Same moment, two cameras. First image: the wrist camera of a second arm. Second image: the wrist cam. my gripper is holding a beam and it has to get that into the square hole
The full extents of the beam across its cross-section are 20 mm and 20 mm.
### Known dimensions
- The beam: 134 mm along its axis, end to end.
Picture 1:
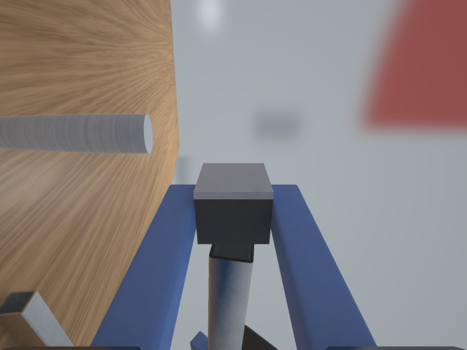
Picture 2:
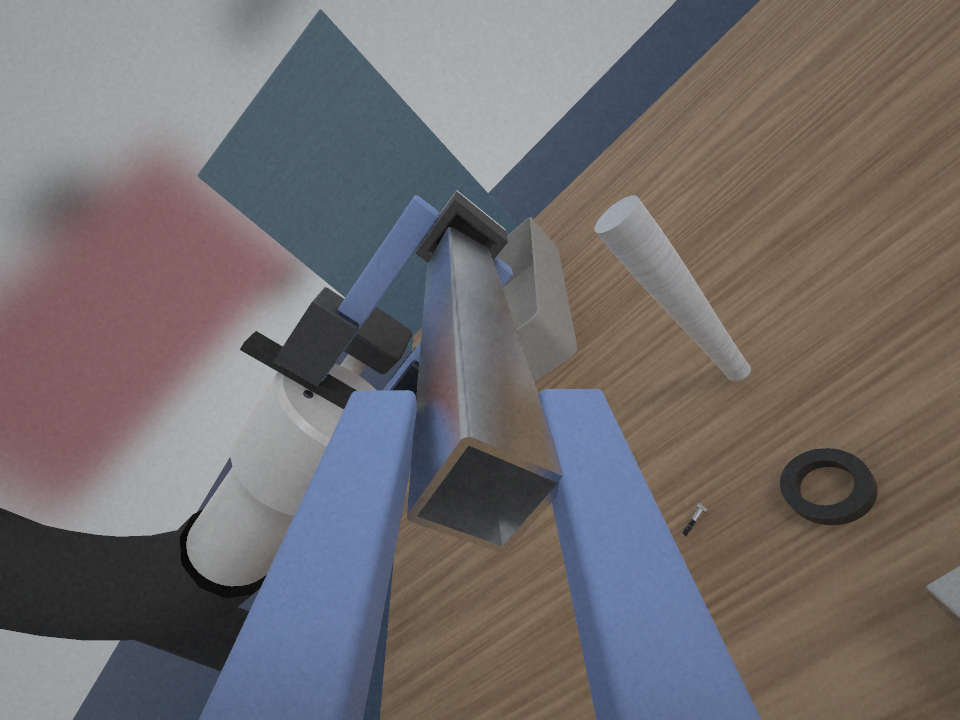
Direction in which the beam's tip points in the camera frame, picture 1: [0.06, -0.89, -0.44]
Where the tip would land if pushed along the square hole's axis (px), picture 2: [459, 251]
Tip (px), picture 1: [233, 244]
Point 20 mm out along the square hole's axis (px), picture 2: [460, 261]

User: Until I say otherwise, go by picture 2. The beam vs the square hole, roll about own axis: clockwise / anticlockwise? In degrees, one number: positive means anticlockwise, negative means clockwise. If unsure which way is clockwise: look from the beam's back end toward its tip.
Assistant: 7

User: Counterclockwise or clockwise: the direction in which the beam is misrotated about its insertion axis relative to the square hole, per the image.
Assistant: counterclockwise
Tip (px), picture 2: [458, 258]

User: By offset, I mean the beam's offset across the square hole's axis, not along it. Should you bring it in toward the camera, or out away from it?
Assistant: In toward the camera

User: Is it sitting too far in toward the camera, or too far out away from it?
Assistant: Too far out away from it
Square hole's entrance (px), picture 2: [461, 247]

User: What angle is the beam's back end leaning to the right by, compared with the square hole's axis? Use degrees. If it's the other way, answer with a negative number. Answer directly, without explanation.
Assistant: 4

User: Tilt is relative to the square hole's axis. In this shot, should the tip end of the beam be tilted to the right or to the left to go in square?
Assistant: It should be tilted to the right.
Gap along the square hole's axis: 11 mm
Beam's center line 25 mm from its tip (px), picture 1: [230, 279]
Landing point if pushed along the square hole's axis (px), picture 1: [233, 225]
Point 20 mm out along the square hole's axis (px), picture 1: [233, 255]

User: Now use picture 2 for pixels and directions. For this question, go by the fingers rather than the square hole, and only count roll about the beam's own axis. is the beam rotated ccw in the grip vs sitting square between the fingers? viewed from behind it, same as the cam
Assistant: no

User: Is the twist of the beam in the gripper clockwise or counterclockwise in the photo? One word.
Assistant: clockwise
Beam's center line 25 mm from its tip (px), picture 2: [460, 278]
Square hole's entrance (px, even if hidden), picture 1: [233, 222]
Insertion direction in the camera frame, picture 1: [0.00, -0.91, -0.41]
